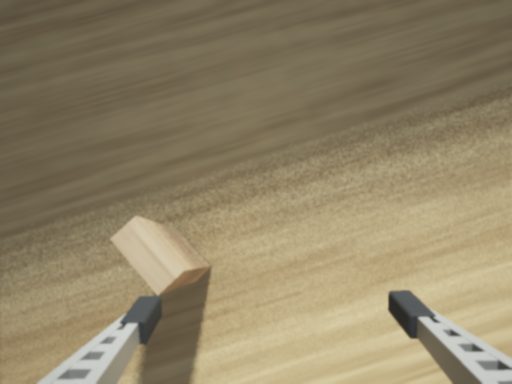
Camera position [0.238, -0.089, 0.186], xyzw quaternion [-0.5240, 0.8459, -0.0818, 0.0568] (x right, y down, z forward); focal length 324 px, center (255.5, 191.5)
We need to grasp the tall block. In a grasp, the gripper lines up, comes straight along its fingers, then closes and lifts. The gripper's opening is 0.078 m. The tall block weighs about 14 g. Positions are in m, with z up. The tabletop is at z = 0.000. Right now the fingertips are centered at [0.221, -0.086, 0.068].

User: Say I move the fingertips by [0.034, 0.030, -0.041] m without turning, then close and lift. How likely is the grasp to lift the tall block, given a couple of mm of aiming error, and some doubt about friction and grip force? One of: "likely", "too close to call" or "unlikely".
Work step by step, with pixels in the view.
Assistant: Open fingertips: [103, 256] and [265, 252]
Their height above the table: 0.028 m
Way in: clear.
The fingers overlap it by 0.043 m from their tips.
Width at the pads: 0.022 m
Once gripped, the pads press on it head-on.
Weight: about 14 g
Center of mass: [172, 255]
The pads can hold that.
Answer: likely

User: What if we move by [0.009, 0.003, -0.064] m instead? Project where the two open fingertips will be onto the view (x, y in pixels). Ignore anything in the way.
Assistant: [184, 275] and [327, 271]
